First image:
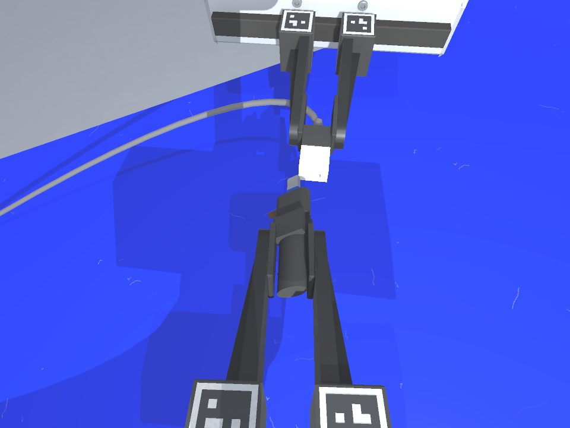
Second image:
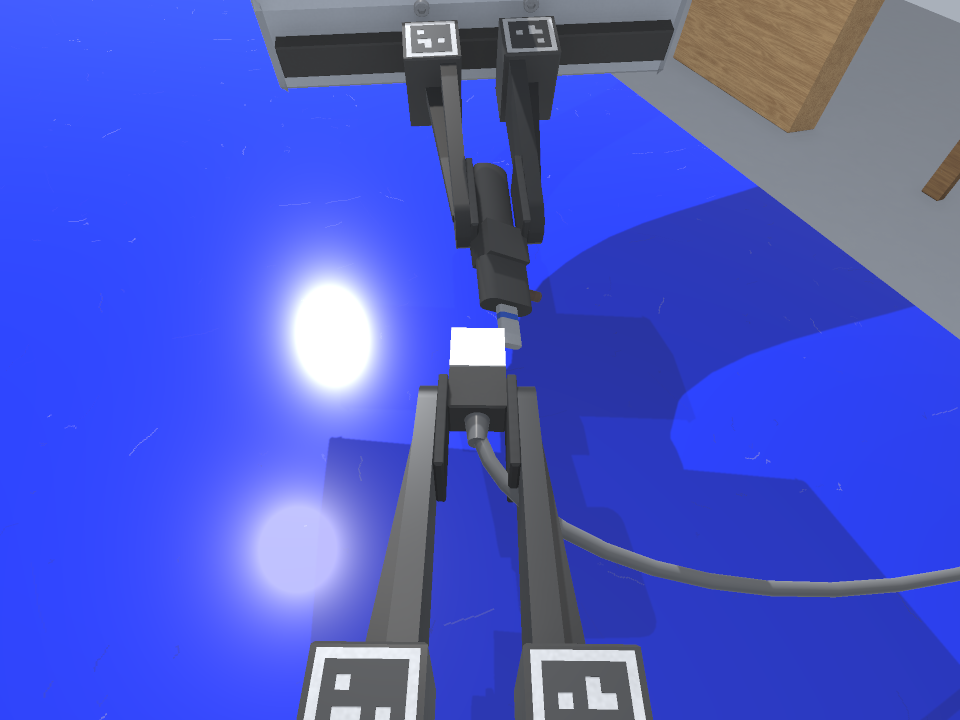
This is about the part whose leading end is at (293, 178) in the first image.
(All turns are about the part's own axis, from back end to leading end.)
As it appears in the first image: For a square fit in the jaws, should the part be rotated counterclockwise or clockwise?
Clockwise

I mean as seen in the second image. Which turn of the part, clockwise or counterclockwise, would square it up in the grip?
Counterclockwise

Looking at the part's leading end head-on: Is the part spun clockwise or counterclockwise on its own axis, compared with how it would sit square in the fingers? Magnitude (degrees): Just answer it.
31 degrees clockwise

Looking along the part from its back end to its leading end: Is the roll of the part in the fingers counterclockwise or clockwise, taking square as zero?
Counterclockwise
